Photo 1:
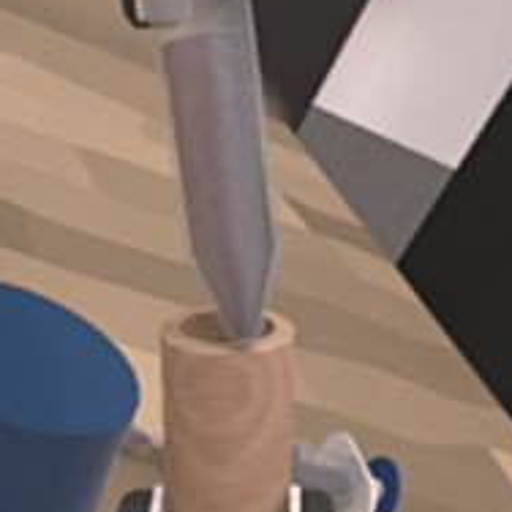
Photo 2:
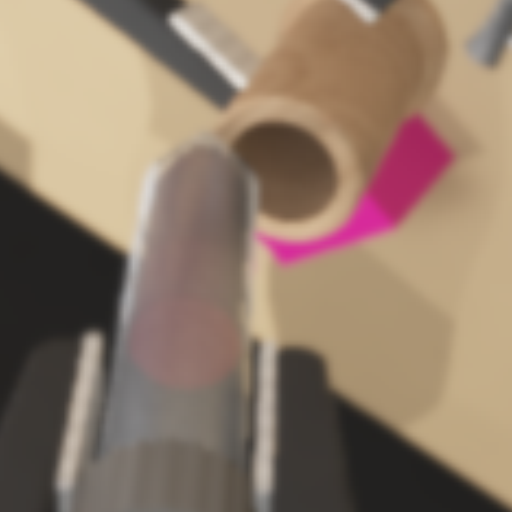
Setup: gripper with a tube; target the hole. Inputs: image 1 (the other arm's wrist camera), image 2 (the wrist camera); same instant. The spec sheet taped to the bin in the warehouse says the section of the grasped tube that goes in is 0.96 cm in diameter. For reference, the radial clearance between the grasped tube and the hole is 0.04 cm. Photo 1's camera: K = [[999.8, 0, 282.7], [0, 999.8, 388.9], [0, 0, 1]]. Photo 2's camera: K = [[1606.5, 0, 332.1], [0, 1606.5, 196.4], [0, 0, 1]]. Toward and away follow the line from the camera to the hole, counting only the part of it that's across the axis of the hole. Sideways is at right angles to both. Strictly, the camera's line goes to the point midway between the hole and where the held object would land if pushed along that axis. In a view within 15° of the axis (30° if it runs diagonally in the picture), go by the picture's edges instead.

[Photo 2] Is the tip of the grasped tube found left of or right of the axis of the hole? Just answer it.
Left

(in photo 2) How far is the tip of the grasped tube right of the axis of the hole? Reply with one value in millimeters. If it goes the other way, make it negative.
-6.9

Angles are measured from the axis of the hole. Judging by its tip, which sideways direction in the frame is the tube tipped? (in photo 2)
Left

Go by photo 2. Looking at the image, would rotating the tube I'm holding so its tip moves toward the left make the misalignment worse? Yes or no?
Yes
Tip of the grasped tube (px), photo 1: (246, 344)
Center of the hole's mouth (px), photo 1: (227, 326)
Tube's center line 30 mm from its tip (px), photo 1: (203, 35)
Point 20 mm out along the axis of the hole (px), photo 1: (226, 135)
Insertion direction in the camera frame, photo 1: [-0.02, 0.92, 0.40]
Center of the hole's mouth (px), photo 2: (282, 172)
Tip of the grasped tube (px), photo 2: (207, 143)
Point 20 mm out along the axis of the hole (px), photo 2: (205, 293)
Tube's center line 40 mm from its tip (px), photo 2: (174, 440)
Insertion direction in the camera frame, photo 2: [0.28, -0.49, 0.83]
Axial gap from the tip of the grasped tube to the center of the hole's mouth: 0.5 mm
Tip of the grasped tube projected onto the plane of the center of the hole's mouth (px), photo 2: (209, 140)
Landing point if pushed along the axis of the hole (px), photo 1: (246, 349)

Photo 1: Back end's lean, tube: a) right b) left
b

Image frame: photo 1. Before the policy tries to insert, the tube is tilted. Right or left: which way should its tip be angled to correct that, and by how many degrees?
Left, 8 degrees
